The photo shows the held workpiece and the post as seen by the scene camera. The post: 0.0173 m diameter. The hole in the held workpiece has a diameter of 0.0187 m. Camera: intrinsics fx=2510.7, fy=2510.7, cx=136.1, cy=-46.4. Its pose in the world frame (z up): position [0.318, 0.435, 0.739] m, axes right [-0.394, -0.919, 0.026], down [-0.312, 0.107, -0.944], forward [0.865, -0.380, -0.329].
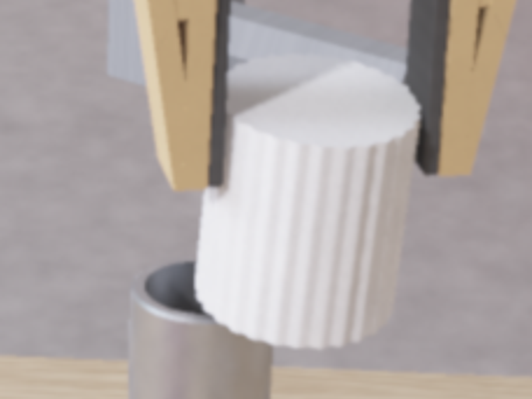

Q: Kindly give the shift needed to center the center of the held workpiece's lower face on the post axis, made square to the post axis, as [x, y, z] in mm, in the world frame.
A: [7.5, 8.3, 0.0]
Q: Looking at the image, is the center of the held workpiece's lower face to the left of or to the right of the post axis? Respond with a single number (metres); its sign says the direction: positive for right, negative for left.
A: 0.0108
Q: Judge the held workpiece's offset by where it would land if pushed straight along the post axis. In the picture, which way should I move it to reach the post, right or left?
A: left
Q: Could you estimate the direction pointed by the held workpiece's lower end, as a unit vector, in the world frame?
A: [0.09, 0.02, -1.00]
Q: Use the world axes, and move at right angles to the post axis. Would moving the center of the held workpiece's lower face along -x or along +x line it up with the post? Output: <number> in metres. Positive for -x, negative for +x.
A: -0.0075
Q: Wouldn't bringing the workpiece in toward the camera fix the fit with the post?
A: No
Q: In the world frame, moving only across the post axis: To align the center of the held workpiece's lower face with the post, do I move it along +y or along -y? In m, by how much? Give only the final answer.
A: 0.0083 m +y
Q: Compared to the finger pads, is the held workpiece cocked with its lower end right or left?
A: left
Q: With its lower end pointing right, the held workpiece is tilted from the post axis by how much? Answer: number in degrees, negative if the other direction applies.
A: -3.4
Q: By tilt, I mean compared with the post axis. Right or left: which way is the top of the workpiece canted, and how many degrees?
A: Right, 3.4 degrees
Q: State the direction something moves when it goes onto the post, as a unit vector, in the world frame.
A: [0.00, 0.00, -1.00]
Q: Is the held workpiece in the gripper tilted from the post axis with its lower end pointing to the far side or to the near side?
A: far side
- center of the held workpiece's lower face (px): (294, 294)
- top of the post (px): (203, 287)
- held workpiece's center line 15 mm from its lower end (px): (307, 182)
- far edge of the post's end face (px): (206, 255)
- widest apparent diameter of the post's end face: 144 px
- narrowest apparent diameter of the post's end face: 65 px
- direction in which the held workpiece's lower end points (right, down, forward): [-0.08, 0.91, 0.40]
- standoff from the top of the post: 0.0012 m
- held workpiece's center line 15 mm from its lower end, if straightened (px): (300, 177)
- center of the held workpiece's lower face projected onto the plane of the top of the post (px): (293, 303)
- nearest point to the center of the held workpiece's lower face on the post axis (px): (203, 278)
